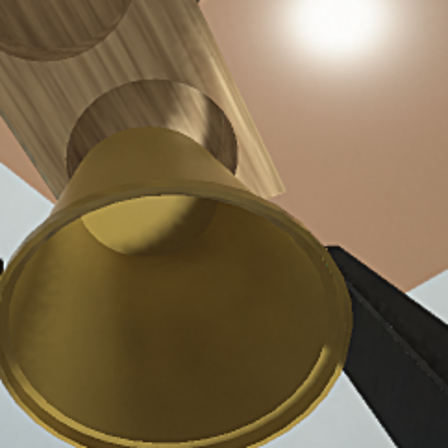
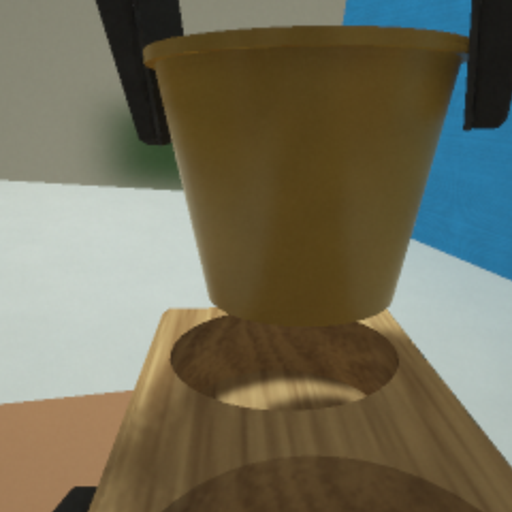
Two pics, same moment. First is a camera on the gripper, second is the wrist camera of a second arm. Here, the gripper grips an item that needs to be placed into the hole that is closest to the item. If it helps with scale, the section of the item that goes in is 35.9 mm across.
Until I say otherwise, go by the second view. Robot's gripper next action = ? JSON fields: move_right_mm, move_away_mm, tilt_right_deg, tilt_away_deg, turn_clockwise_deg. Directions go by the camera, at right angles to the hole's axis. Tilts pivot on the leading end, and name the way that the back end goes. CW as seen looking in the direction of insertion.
{"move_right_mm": -3.0, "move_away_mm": -2.3, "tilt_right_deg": 0, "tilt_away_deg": 0, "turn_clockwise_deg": 0}
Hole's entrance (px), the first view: (151, 161)
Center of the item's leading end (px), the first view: (147, 195)
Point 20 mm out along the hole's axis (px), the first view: (158, 202)
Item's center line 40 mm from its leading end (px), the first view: (165, 331)
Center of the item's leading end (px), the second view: (299, 290)
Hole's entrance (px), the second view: (283, 349)
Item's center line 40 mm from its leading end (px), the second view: (304, 68)
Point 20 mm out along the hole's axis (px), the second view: (284, 252)
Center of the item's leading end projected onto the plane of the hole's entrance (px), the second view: (298, 344)
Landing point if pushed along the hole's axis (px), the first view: (143, 172)

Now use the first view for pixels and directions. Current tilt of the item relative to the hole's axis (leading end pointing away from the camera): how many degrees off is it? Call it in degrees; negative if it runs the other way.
0
